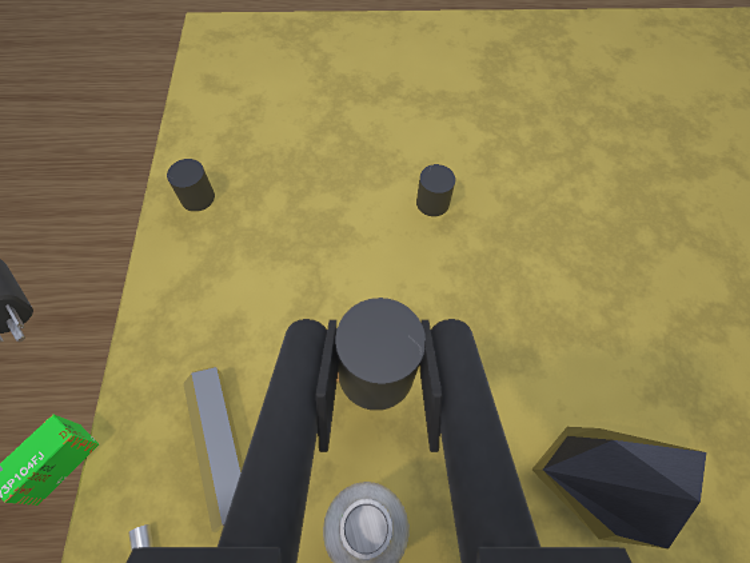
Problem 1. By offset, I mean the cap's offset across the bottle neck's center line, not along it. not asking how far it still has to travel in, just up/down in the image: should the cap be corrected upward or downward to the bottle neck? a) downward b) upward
a

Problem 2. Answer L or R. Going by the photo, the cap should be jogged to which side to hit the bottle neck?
L

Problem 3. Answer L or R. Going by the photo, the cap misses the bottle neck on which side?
R
